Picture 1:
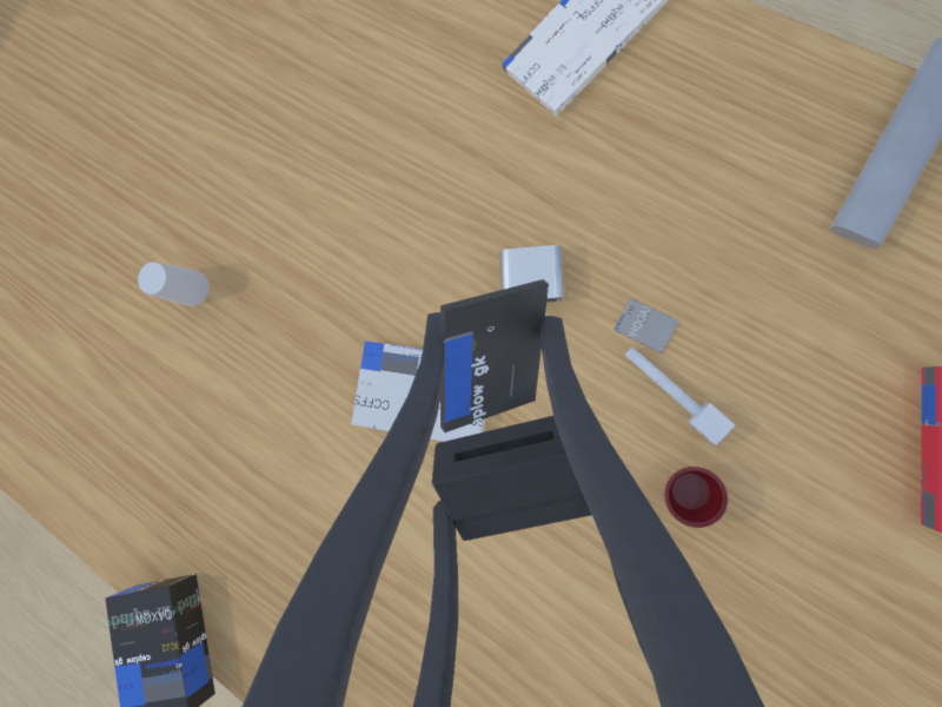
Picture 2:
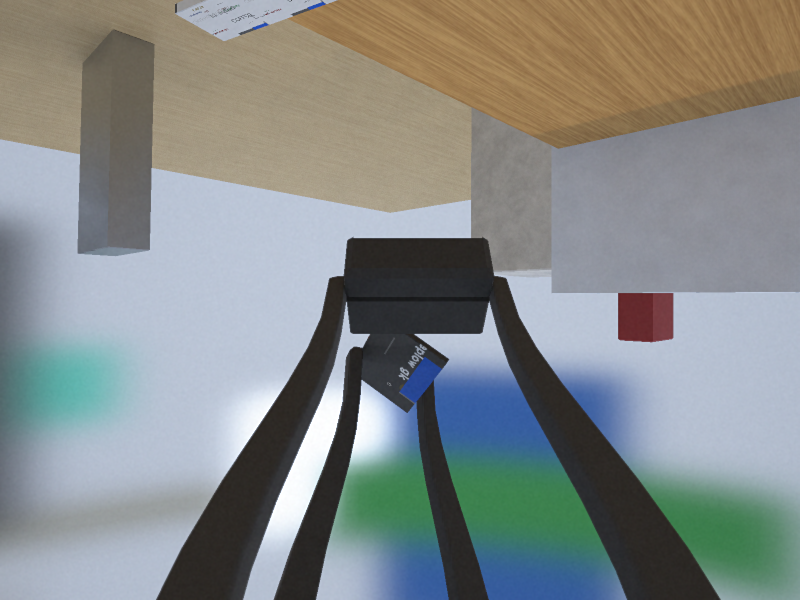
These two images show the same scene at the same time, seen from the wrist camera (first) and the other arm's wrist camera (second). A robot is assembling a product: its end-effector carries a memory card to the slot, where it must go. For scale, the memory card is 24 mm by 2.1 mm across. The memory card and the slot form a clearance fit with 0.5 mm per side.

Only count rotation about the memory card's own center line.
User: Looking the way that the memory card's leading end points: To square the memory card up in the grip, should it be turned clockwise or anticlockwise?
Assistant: Clockwise
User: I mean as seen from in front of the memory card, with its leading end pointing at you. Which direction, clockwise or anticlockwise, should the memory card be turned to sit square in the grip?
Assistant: Anticlockwise
